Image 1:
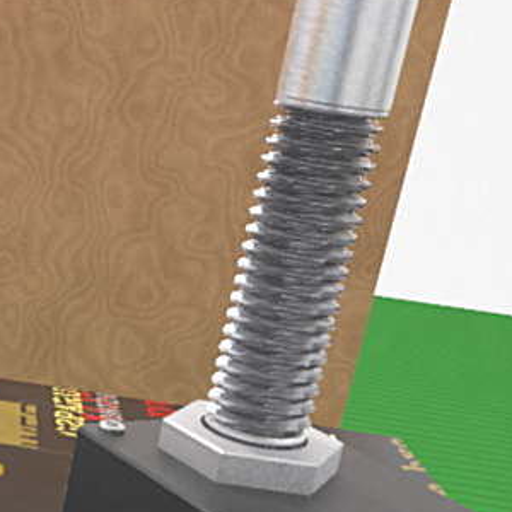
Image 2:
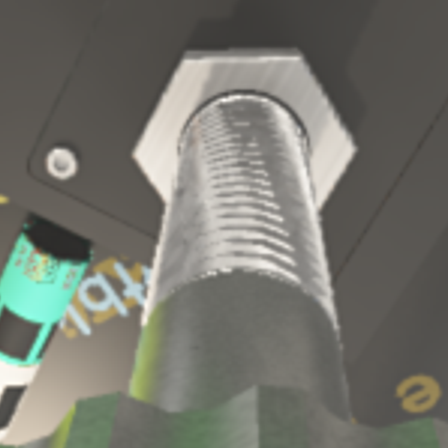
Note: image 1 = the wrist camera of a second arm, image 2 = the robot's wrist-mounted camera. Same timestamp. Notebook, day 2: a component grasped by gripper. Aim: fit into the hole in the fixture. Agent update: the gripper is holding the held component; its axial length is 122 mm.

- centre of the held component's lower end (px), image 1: [254, 429]
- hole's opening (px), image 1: [253, 430]
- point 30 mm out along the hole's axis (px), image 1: [290, 277]
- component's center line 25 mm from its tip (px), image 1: [284, 303]
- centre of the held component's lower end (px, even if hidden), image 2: [244, 153]
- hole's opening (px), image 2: [244, 153]
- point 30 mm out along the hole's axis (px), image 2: [242, 229]
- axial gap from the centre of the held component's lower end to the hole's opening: 0.2 mm
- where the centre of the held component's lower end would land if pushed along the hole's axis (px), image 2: [244, 153]
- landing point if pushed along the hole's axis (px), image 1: [254, 430]
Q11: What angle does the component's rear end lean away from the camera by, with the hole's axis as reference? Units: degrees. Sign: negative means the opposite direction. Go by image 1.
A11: 0
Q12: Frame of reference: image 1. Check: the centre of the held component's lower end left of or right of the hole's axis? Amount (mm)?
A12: 0.0 mm
